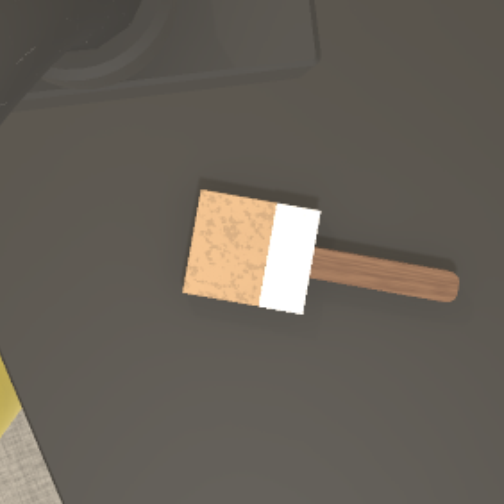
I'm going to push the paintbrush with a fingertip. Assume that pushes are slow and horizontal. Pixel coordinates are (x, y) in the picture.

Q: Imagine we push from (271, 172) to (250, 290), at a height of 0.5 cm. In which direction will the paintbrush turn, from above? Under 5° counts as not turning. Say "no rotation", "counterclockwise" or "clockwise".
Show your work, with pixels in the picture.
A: In the picture, it goes mostly down.
The center of mass is at (294, 258).
The push's line passes left of the center of mass.
Pushing down, left of the center of mass, turns it counterclockwise.
Answer: counterclockwise
